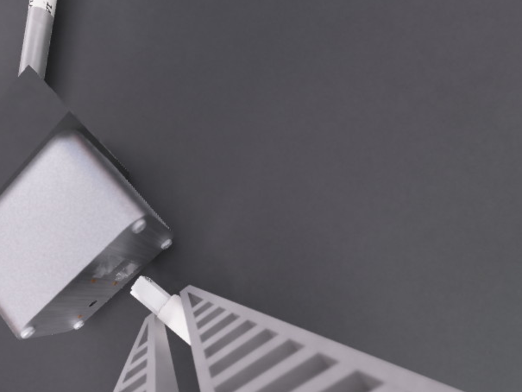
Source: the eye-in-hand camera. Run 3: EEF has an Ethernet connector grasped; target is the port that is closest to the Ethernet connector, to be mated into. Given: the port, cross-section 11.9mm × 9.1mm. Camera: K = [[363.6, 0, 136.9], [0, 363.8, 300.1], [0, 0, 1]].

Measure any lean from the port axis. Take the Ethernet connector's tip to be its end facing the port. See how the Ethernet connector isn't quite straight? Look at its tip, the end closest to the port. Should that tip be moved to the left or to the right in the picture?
Right
